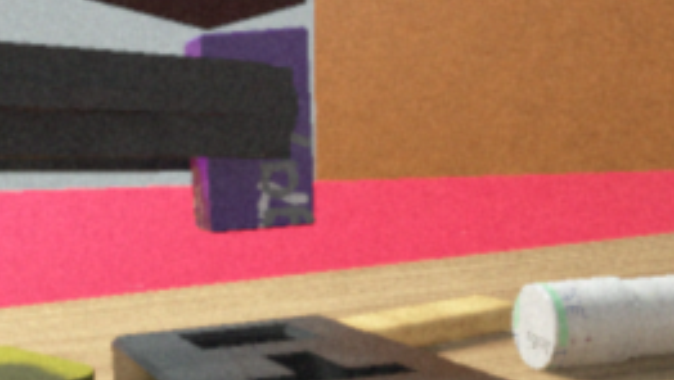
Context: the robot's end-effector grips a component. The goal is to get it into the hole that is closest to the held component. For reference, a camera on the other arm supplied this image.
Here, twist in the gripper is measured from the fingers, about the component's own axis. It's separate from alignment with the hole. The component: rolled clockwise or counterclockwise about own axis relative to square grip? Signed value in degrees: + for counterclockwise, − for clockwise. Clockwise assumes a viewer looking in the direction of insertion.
0
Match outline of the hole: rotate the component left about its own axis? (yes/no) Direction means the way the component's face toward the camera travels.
no
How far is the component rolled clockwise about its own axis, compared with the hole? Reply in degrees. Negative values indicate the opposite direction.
5
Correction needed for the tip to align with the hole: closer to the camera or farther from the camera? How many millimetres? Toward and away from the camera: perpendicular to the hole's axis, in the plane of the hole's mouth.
Unclear from this view: probably between 12.0 mm closer and 3.0 mm farther. A closer look or another angle would help.
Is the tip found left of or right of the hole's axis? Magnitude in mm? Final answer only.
right, 2.7 mm
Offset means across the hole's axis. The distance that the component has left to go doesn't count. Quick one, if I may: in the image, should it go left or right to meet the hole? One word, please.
left
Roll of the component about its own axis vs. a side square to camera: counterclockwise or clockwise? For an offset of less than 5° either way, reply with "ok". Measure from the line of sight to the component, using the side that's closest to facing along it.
counterclockwise
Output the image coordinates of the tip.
(253, 227)
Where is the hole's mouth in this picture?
(247, 335)
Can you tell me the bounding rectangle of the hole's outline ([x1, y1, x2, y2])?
[185, 324, 312, 348]
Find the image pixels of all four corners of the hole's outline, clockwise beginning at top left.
(185, 334), (282, 324), (312, 336), (208, 348)
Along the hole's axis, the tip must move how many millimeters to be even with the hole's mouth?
26.1 mm
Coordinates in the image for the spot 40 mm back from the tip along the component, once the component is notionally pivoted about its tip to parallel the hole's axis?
(245, 59)
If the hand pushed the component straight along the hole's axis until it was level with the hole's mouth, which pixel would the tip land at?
(258, 333)
